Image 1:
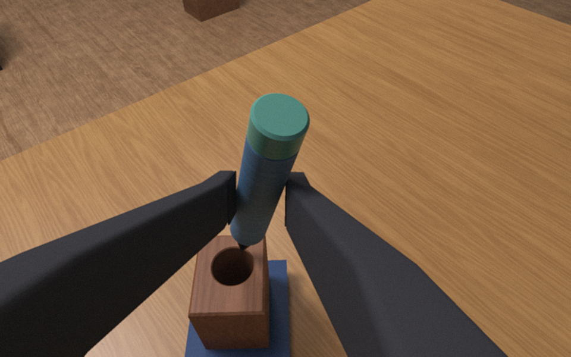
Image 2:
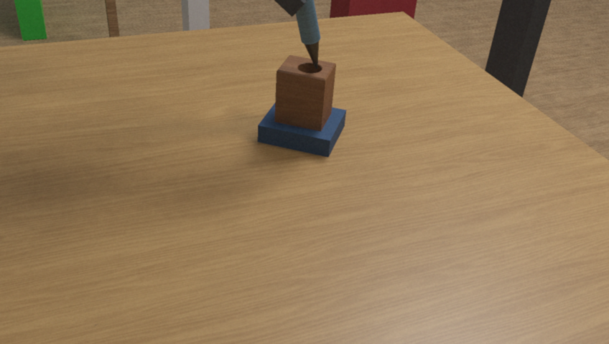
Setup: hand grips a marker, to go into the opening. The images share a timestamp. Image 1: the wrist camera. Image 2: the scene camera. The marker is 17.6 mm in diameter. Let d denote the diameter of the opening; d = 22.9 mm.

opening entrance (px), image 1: (232, 265)
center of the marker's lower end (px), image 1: (242, 249)
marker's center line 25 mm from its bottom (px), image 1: (246, 233)
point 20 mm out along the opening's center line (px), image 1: (228, 246)
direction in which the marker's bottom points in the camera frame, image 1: [-0.19, 0.49, 0.85]
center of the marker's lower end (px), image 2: (316, 68)
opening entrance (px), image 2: (309, 67)
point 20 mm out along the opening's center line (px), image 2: (311, 47)
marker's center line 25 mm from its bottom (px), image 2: (312, 45)
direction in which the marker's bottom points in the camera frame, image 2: [0.18, 0.72, 0.67]
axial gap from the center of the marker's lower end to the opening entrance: 0.003 m
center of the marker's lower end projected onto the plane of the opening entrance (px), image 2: (316, 71)
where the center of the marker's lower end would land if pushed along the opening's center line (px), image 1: (242, 252)

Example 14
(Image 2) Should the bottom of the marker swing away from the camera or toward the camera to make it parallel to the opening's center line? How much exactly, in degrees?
toward, 8 degrees

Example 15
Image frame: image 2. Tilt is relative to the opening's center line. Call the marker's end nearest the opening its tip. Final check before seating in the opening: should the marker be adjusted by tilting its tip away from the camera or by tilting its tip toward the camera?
It should be adjusted by tilting its tip 8° toward the camera.

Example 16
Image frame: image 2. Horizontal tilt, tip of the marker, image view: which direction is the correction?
Left

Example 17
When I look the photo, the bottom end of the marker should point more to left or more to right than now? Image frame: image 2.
left

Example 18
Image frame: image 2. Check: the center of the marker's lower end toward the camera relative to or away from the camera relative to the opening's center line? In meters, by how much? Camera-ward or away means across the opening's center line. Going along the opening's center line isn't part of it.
toward, 0.007 m

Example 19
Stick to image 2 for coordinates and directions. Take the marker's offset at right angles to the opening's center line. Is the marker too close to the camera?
Yes.

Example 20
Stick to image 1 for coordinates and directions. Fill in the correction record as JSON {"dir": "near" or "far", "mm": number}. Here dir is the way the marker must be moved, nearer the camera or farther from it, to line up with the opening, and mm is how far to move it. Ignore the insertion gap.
{"dir": "near", "mm": 7}

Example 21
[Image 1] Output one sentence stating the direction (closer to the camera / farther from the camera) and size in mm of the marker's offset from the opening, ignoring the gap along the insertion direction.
The marker is 7 mm farther from the camera.

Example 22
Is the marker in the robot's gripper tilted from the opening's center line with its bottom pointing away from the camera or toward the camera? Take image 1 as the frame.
away

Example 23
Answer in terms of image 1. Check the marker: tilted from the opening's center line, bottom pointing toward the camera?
no
